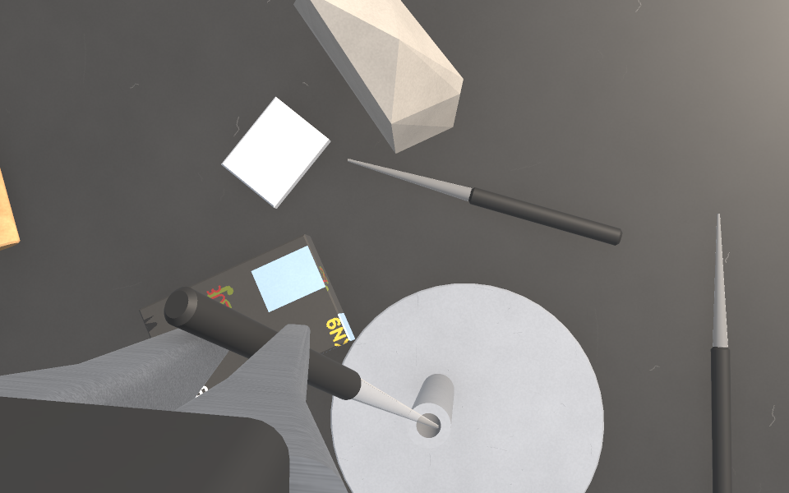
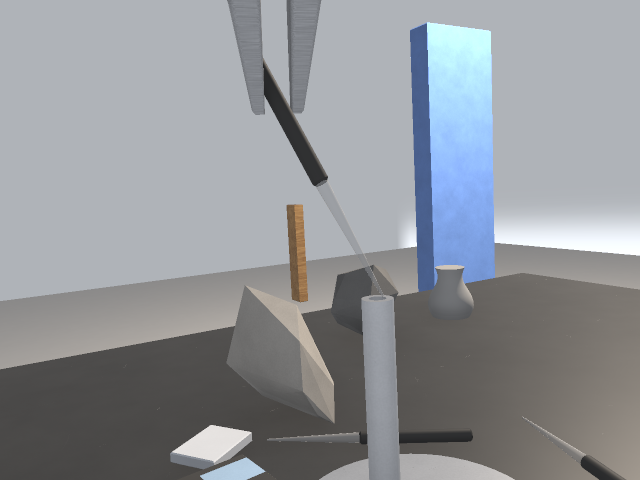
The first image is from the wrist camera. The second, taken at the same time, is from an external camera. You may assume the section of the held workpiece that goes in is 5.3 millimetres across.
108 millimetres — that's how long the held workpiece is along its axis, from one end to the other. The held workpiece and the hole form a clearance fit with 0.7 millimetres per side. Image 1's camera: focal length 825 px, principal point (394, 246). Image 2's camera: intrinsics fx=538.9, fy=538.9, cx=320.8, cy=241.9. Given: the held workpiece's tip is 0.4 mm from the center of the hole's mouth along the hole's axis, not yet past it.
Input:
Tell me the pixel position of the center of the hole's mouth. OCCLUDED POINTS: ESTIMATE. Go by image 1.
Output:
(428, 425)
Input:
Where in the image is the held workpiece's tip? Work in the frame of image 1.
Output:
(436, 426)
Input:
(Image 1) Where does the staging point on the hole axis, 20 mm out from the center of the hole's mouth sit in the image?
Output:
(425, 438)
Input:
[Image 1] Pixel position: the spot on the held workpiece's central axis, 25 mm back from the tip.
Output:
(397, 408)
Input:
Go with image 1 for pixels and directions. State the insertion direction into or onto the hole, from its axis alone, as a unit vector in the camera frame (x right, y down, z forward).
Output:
[0.08, 0.06, 0.99]
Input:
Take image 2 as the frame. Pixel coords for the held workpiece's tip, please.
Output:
(383, 296)
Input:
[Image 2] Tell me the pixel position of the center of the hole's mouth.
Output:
(377, 298)
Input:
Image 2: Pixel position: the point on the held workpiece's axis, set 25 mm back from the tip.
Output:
(351, 238)
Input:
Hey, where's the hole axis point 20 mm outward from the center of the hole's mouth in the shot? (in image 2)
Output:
(375, 245)
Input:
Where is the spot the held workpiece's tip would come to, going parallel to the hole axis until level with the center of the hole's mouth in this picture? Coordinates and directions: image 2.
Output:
(383, 297)
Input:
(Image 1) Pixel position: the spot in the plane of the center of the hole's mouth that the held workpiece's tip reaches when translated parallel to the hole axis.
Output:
(436, 426)
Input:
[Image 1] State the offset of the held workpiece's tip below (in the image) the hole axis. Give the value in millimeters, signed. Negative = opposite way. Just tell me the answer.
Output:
0.2
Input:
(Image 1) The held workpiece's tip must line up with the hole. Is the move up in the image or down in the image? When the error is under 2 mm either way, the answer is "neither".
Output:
neither
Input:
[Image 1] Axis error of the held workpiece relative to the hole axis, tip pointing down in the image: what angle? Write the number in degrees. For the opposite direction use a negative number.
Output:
18
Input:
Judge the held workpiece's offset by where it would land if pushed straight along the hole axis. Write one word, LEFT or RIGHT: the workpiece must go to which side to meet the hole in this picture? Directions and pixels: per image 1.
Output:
LEFT
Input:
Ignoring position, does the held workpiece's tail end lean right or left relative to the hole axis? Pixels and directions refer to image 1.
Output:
Left
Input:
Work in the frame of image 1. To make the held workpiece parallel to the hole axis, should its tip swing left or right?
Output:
Left
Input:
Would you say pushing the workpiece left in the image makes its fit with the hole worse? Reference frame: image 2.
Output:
No
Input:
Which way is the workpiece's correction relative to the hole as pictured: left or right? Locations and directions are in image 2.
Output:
Left
